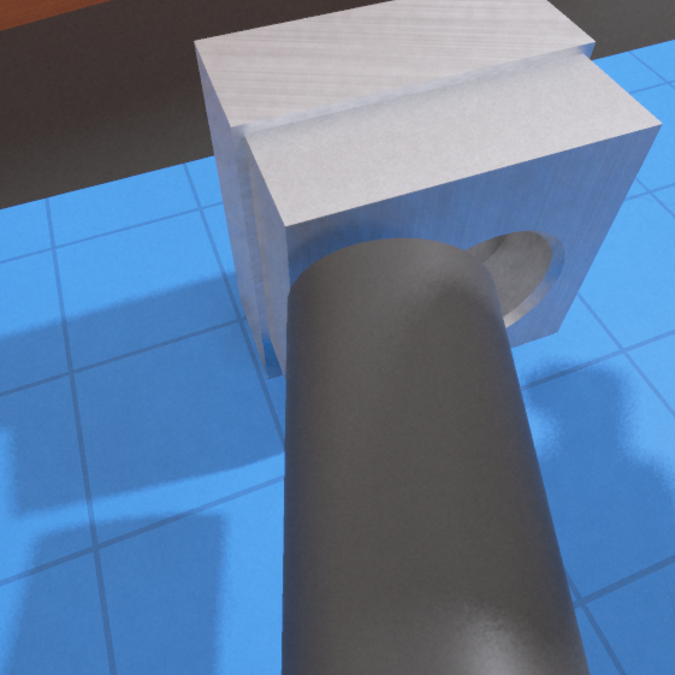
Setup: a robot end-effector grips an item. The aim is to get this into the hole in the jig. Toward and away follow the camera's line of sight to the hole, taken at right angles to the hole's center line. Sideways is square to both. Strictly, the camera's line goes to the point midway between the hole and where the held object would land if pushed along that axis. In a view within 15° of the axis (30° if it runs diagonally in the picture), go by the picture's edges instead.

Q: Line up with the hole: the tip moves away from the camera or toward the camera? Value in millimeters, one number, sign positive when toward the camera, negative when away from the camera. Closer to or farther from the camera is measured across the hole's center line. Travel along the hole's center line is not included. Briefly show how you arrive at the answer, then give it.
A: Tip at (390,305), hole at (479,298)
Gap along the axis ≈ 10.6 mm
Pushed straight in, it lands at (366,260)
Its miss has a component of 88.0 px toward the camera
Scale that way ≈ 2.52 px/mm
Offset = 88.0 / 2.52 = 34.9 mm
Answer: -34.9
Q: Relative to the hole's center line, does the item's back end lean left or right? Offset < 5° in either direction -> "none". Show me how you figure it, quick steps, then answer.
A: Tip at (390,305)
50 mm back along its center line: (427,640)
If it were straight, that would be at (553,612)
The difference has a component of 118.8 px left
At about 7.96 px/mm, that's 118.8 / 7.96 = 14.9 mm
Its back end leans asin(14.9 / 50) = 17° that way, so its tip points right
Answer: left
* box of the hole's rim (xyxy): [401, 237, 556, 349]
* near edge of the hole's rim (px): (460,258)
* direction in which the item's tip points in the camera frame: [-0.02, -0.77, 0.64]
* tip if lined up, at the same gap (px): (504,336)
